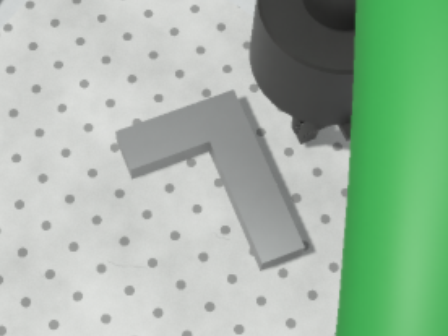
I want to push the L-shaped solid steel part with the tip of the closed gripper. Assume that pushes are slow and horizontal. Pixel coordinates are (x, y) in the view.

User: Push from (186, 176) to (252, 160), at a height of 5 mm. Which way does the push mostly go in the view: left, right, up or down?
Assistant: right

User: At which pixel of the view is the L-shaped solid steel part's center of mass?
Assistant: (219, 166)

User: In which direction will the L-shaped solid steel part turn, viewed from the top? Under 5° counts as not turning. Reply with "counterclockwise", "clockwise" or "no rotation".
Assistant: no rotation
